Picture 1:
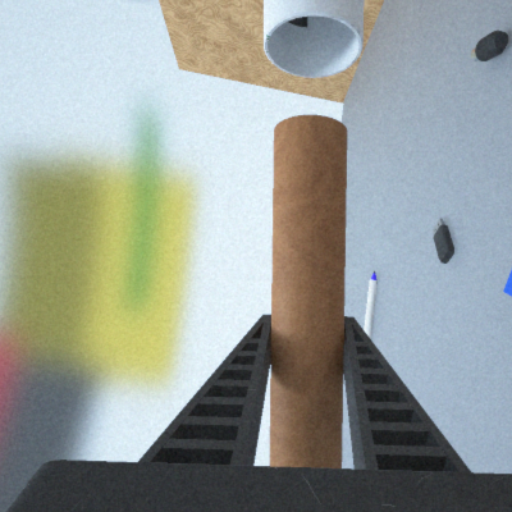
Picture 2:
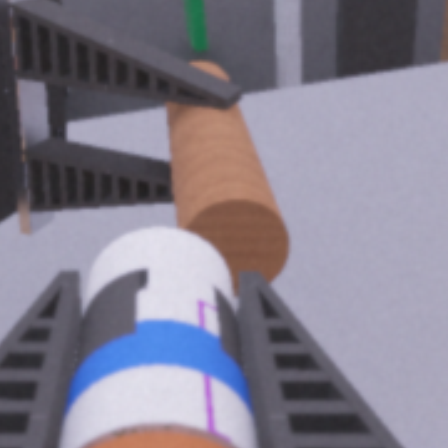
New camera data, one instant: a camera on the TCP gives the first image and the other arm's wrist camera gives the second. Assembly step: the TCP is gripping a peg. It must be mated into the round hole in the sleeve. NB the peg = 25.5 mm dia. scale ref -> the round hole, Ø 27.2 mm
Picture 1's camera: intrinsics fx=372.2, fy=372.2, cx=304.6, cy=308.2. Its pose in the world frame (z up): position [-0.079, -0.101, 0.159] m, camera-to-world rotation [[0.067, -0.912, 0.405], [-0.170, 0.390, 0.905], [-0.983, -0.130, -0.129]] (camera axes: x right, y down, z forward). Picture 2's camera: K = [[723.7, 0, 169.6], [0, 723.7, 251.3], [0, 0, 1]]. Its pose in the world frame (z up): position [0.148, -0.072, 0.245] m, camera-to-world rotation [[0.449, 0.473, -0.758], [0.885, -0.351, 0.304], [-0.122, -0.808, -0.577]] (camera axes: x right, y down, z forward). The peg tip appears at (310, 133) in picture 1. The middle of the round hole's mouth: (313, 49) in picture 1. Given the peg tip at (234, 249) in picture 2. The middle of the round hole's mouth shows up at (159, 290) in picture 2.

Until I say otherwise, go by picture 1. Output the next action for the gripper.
Move the peg 17 mm toward the viewer. Then guide it straight in.
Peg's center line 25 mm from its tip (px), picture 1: (309, 205)
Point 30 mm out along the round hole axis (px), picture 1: (311, 151)
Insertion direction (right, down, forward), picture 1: [0.01, -1.00, -0.04]
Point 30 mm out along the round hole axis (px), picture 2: (160, 226)
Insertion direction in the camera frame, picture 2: [0.01, 0.48, -0.88]
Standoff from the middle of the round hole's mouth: 17 mm
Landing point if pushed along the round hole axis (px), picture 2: (242, 289)
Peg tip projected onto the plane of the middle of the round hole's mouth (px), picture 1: (311, 82)
